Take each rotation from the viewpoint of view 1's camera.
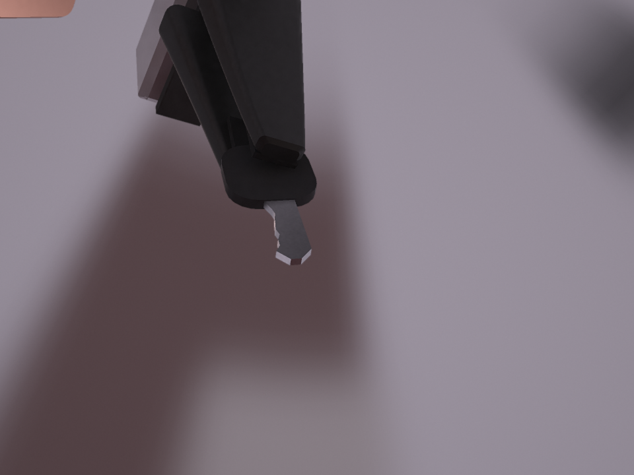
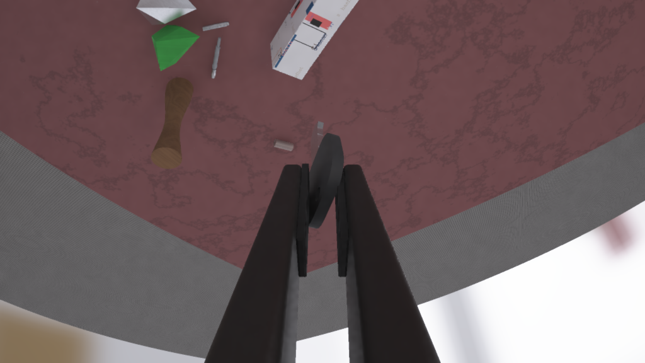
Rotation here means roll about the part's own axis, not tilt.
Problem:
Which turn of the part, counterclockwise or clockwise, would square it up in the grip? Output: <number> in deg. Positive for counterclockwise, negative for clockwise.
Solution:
-19

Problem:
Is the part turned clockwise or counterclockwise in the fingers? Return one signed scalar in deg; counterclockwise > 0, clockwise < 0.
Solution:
+19

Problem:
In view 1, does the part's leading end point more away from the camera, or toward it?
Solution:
Toward
